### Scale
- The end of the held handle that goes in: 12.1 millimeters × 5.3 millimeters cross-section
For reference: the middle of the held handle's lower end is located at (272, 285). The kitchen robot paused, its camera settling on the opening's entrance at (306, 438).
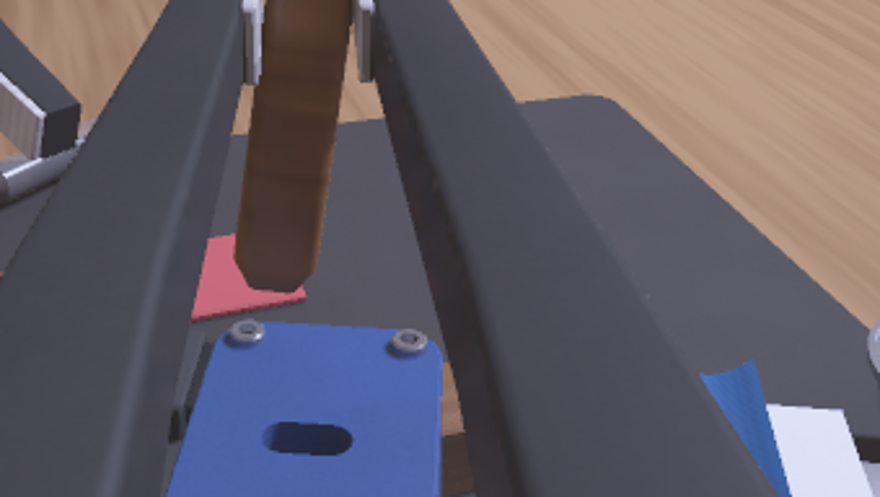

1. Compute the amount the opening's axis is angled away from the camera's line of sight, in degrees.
52°
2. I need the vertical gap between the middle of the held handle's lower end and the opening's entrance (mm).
25.8 mm
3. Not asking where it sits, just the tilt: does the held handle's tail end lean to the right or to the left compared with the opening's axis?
right
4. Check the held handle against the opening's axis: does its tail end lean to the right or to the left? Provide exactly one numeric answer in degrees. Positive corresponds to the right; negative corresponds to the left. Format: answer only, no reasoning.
8
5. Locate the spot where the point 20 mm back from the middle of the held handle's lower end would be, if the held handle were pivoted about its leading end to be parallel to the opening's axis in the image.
(268, 159)
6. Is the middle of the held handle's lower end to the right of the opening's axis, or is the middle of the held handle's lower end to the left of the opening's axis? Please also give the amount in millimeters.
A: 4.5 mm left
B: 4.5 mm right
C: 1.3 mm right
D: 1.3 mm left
A
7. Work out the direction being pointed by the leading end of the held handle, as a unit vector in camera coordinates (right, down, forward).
[-0.12, 0.96, 0.27]
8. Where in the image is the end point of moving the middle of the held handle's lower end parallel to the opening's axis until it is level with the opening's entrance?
(276, 437)
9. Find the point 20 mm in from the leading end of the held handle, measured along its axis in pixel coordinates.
(288, 159)
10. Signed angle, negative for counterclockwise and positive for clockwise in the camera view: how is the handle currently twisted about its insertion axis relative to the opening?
-8°
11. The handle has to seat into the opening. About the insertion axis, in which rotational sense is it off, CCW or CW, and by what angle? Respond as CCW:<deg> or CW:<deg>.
CCW:8
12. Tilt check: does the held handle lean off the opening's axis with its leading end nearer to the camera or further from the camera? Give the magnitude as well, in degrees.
nearer, 1°
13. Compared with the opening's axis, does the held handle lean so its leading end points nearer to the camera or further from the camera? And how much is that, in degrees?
nearer, 1°
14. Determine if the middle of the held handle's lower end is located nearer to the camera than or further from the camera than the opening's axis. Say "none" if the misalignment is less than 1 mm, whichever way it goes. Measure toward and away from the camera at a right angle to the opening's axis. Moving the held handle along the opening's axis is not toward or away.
none
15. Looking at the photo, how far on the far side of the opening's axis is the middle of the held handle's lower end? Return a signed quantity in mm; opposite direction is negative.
0.5
